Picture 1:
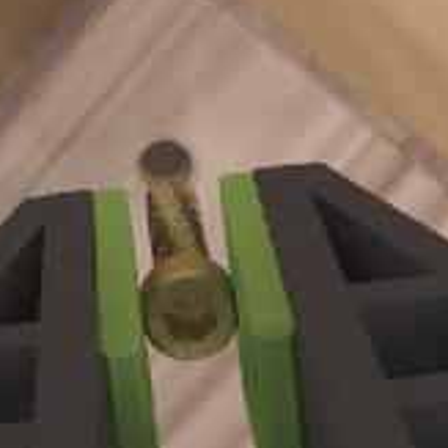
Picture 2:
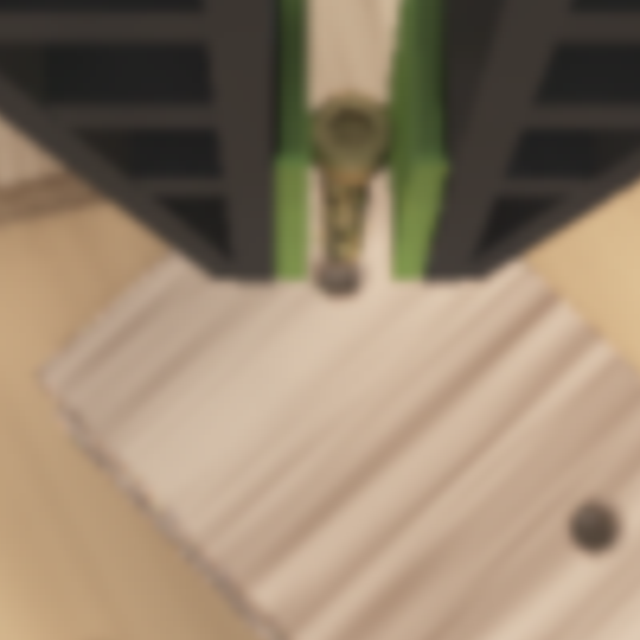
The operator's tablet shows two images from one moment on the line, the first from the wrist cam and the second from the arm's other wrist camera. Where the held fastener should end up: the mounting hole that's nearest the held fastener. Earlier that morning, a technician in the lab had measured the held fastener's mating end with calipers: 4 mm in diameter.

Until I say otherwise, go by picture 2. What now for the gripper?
It's lined up and straight, so slide it straight in.
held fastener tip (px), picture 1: [171, 200]
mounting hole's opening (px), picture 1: [165, 168]
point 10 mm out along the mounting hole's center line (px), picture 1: [171, 208]
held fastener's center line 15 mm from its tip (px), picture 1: [182, 268]
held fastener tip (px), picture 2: [341, 242]
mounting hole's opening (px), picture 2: [338, 272]
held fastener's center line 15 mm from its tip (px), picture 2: [347, 175]
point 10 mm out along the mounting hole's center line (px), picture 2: [341, 234]
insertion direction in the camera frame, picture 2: [0.00, 0.30, 0.95]
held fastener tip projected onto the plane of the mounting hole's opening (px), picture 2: [339, 273]
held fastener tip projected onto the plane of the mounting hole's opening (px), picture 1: [166, 169]
